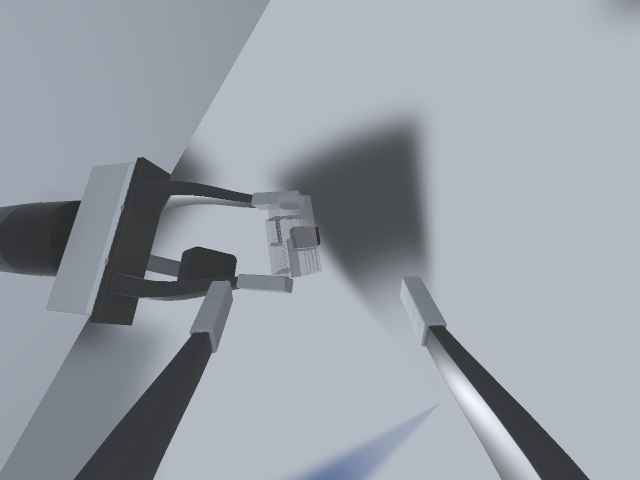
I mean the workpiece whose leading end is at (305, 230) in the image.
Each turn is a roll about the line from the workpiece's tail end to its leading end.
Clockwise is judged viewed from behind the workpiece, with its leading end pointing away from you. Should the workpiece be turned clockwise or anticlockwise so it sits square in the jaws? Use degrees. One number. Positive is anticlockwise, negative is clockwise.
17
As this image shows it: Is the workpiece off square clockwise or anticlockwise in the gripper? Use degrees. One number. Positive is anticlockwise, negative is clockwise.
17
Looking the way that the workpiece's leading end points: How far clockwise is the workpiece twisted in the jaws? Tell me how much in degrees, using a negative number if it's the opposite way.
17
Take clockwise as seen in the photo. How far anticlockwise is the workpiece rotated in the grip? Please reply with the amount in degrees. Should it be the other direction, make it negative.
17
